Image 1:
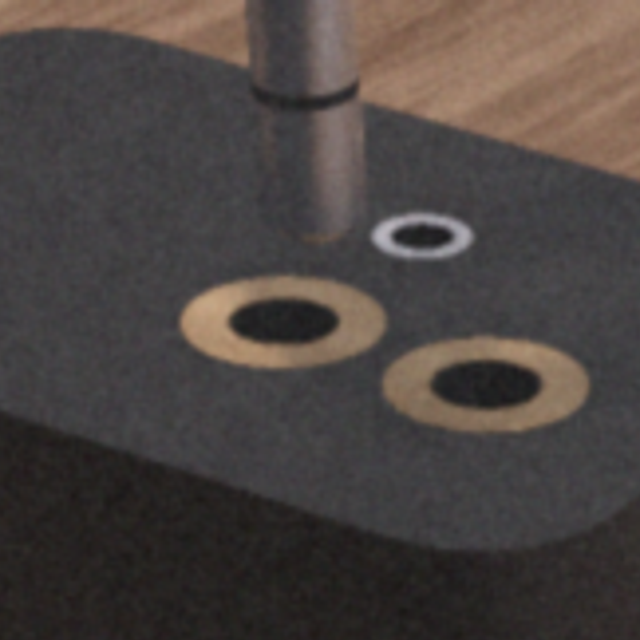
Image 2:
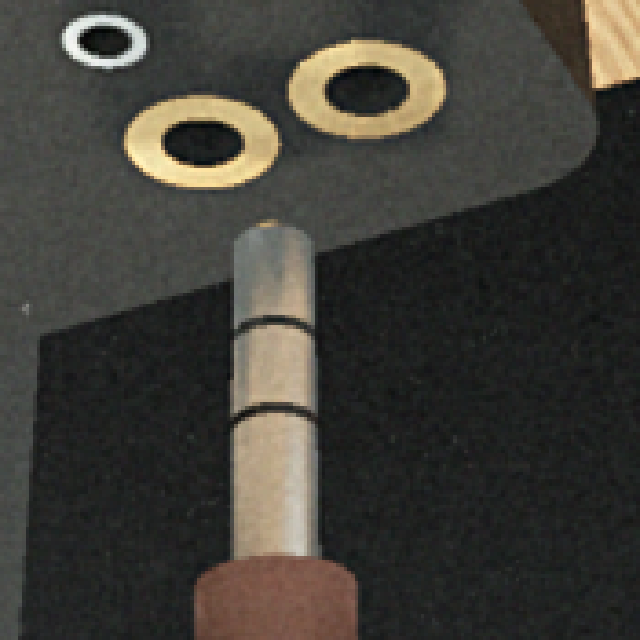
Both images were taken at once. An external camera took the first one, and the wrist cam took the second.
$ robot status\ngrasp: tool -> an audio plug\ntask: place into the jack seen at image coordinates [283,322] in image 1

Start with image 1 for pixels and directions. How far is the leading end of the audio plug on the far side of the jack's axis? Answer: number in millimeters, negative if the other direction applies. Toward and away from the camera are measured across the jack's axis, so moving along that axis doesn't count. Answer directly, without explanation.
-5.4

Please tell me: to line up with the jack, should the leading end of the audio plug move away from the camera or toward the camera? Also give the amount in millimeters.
away, 5.4 mm

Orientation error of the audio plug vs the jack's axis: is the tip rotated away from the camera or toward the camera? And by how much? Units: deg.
away, 1°

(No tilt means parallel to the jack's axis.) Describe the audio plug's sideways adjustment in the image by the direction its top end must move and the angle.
Right, 2°

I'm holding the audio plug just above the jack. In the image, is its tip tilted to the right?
Yes
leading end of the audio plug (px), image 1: (315, 226)
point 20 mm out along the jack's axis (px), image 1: (272, 19)
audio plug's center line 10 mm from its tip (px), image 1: (304, 73)
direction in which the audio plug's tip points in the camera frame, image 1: [-0.04, 0.82, 0.57]
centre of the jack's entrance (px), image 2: (202, 142)
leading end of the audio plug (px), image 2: (273, 236)
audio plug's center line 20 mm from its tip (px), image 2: (275, 462)
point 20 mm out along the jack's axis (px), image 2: (198, 352)
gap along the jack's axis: 9.0 mm
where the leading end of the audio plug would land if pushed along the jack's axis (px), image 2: (273, 145)
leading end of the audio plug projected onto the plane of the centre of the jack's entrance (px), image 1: (319, 360)
